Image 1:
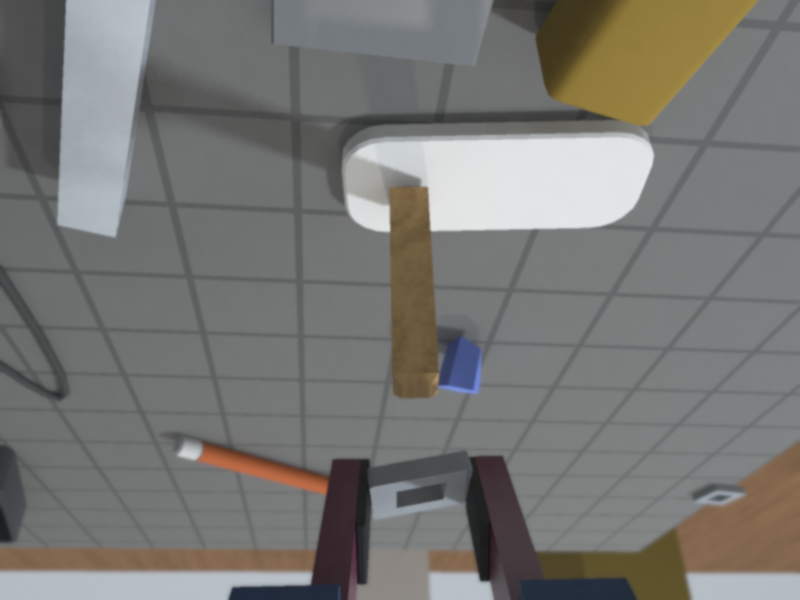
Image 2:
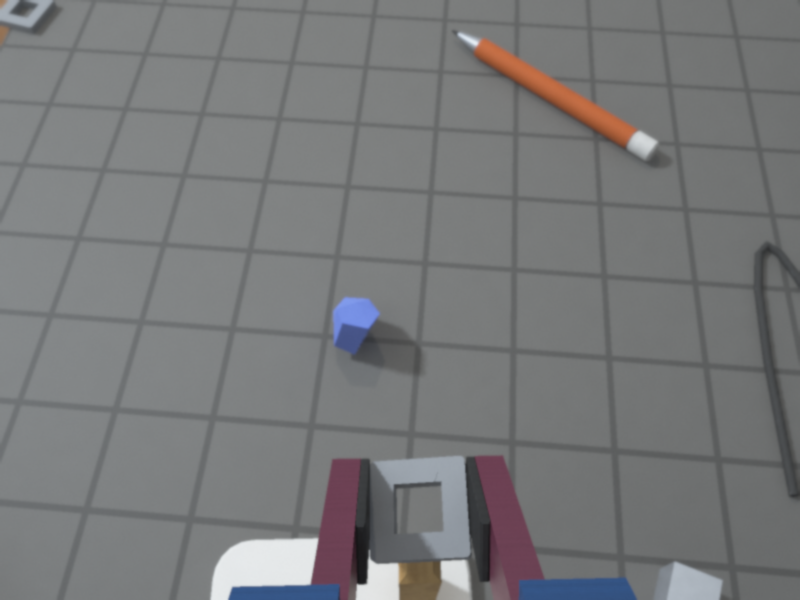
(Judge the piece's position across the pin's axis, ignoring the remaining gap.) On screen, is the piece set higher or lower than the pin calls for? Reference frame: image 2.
higher
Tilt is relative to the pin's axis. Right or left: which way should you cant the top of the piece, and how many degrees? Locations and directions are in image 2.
Right, 9 degrees
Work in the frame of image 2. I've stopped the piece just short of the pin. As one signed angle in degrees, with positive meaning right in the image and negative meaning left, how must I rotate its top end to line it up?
9°
